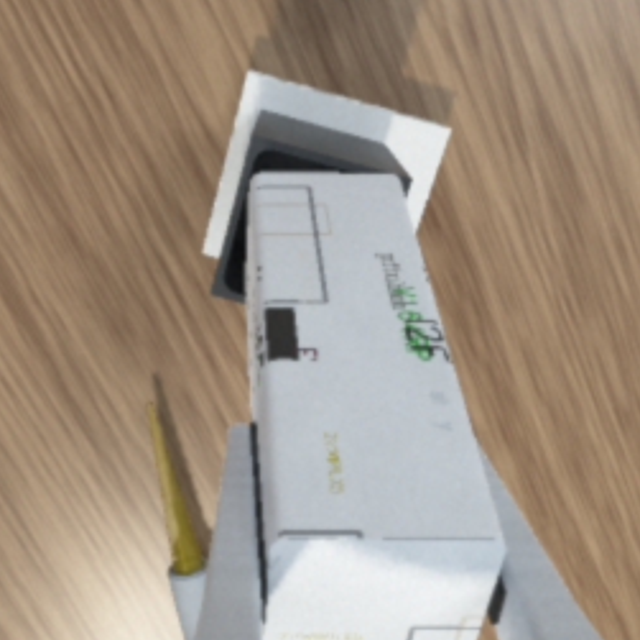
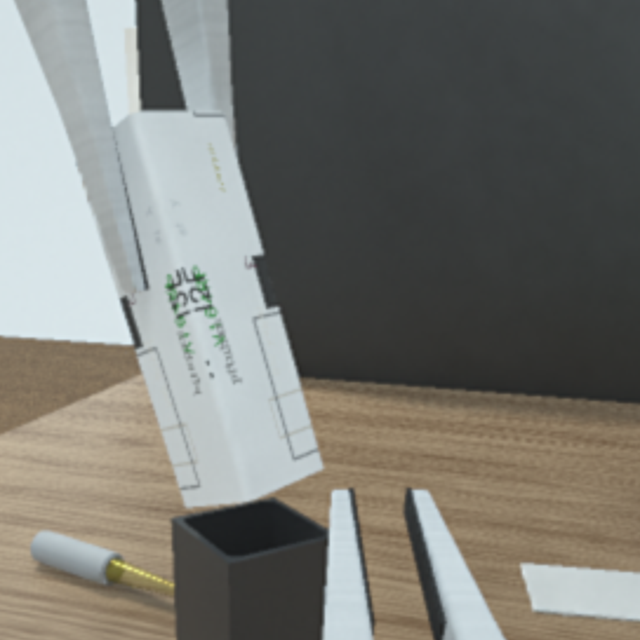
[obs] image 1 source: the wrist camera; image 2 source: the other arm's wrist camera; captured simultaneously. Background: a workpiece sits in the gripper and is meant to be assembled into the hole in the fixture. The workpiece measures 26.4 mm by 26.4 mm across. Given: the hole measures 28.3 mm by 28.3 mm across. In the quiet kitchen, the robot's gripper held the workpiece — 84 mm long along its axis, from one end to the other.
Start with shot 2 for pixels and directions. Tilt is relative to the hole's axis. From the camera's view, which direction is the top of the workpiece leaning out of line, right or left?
Left
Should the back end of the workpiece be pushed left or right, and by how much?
Right, 17°
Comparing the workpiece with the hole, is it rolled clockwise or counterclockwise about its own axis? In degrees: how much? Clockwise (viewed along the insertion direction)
counterclockwise, 13°
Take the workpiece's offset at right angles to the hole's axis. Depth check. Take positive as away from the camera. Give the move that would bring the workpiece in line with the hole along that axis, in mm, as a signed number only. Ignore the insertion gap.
+3
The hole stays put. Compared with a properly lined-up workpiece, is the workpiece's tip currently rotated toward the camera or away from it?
The tip is rotated 11° toward the camera.
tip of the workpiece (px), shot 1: (319, 240)
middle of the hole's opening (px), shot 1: (308, 238)
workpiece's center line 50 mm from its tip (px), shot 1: (347, 424)
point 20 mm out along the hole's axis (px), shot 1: (309, 261)
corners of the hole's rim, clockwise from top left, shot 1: (257, 145), (401, 185), (355, 326), (219, 288)
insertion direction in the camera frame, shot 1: [0.08, -0.41, 0.91]
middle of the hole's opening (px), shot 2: (253, 526)
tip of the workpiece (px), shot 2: (254, 487)
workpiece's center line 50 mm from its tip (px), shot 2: (193, 285)
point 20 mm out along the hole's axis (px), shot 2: (253, 452)
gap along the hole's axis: 12 mm
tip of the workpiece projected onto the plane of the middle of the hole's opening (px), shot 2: (253, 530)
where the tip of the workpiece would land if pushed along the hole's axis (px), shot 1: (318, 228)
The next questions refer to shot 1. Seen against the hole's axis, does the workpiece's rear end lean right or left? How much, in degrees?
right, 4°
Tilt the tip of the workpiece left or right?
Right
